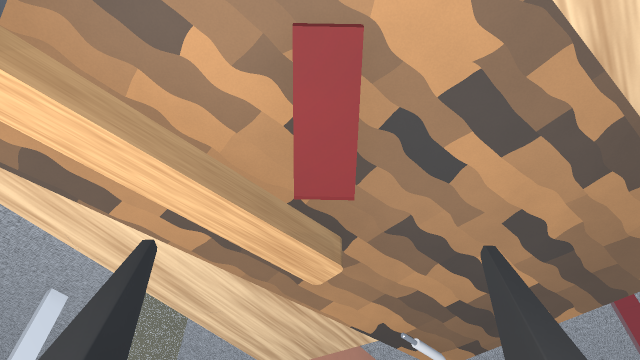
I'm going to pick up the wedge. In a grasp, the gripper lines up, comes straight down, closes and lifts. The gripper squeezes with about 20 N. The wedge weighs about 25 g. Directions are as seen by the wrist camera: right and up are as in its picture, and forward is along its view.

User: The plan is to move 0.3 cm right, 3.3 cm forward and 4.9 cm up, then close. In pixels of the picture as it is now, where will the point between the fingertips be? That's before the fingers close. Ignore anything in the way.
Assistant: (325, 116)

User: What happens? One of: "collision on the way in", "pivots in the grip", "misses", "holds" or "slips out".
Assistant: holds
